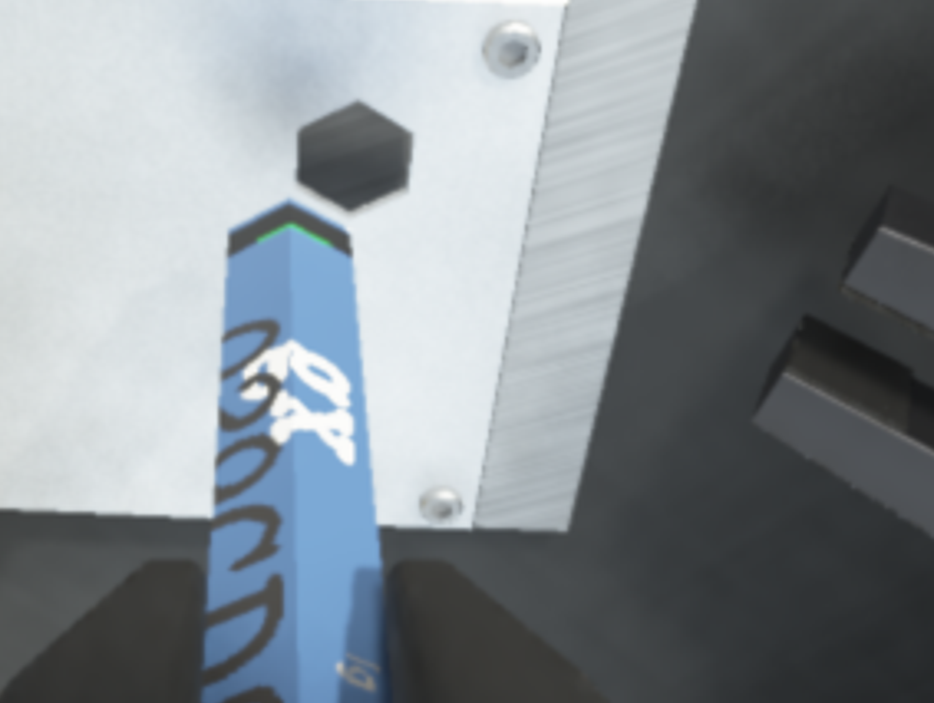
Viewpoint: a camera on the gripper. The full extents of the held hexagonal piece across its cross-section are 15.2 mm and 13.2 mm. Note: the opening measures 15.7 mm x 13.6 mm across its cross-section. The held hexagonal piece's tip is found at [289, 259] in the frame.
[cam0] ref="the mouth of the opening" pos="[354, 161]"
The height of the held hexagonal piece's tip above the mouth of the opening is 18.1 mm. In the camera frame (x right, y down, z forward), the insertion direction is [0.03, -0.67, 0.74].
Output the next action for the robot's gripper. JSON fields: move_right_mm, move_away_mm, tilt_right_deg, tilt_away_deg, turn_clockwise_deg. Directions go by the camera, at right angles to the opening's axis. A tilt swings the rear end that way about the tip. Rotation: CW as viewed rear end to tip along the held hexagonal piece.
{"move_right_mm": 7.3, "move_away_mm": -2.0, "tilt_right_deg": -2, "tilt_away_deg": 3, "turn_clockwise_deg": 2}
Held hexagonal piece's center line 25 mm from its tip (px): [291, 390]
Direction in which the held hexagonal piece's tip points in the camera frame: [0.00, -0.63, 0.77]
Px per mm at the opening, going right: 8.5
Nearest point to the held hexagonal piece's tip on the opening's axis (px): [356, 243]
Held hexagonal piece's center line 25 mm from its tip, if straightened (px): [283, 401]
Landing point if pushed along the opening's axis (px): [292, 176]
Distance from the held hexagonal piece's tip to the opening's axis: 8 mm
